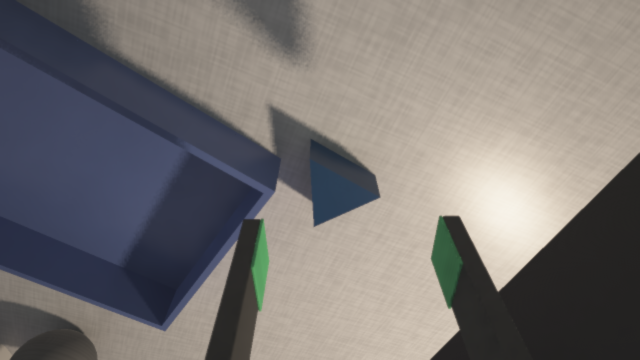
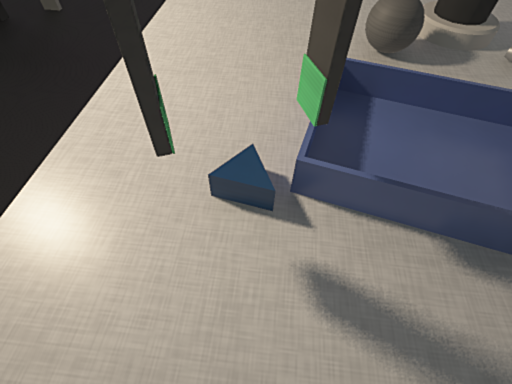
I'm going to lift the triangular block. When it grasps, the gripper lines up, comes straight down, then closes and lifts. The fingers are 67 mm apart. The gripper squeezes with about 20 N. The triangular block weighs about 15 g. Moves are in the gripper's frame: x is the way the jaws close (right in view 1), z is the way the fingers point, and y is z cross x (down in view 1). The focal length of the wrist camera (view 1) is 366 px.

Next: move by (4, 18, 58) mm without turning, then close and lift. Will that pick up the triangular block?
Yes.
